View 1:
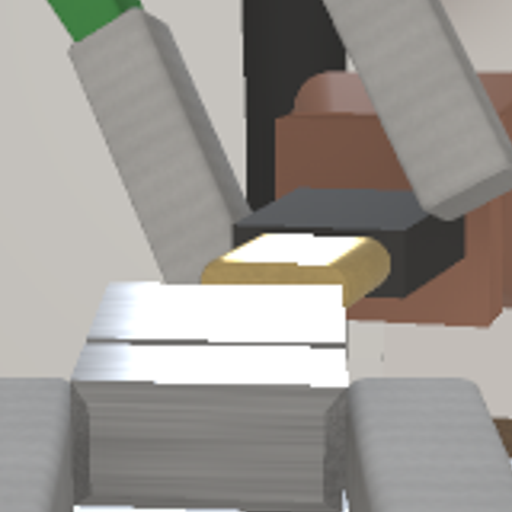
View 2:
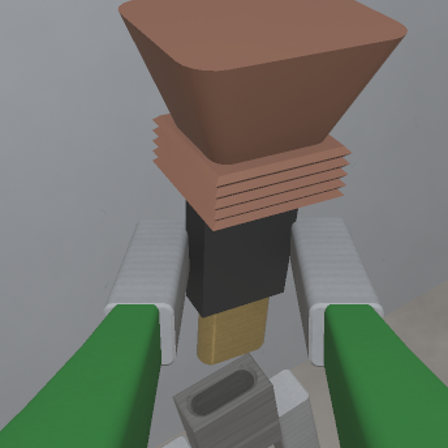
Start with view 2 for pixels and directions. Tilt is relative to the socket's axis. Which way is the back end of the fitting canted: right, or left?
It's canted right.
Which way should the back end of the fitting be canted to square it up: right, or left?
It should be canted left.
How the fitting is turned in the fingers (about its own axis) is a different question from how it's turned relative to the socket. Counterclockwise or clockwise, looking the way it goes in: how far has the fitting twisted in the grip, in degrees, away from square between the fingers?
counterclockwise, 29 degrees
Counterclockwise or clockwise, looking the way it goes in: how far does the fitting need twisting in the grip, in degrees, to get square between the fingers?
clockwise, 29 degrees
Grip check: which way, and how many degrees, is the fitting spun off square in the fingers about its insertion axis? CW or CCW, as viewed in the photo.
CCW 29°
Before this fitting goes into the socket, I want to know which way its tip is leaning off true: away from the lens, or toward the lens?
Toward the lens
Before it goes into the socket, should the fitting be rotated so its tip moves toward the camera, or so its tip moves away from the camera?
It should be rotated so its tip moves away from the camera.
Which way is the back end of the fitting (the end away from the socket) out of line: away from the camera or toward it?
Away from the camera
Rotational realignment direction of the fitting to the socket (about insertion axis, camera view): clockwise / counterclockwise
counterclockwise
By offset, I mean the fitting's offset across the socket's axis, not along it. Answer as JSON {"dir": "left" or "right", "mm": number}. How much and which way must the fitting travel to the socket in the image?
{"dir": "left", "mm": 4.3}
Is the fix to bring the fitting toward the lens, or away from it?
Toward the lens, 0.7 mm.
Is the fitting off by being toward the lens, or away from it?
Away from the lens, 0.7 mm.
